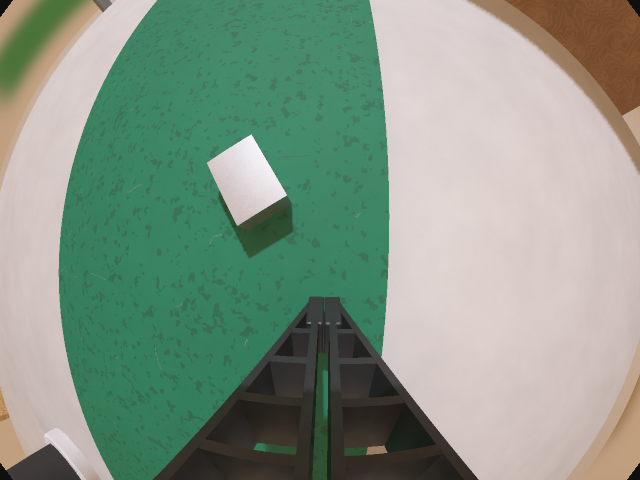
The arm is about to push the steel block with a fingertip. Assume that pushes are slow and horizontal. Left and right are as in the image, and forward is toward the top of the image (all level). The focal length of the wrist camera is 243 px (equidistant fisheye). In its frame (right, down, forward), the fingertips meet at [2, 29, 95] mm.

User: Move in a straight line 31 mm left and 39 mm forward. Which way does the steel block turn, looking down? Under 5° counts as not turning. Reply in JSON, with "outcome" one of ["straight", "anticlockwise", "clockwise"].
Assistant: {"outcome": "clockwise"}

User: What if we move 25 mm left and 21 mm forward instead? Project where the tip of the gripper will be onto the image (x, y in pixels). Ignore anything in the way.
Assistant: [264, 259]

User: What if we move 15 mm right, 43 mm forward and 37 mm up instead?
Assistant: [380, 175]

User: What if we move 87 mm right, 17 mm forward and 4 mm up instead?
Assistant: [506, 263]

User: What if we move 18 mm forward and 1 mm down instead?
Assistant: [324, 266]
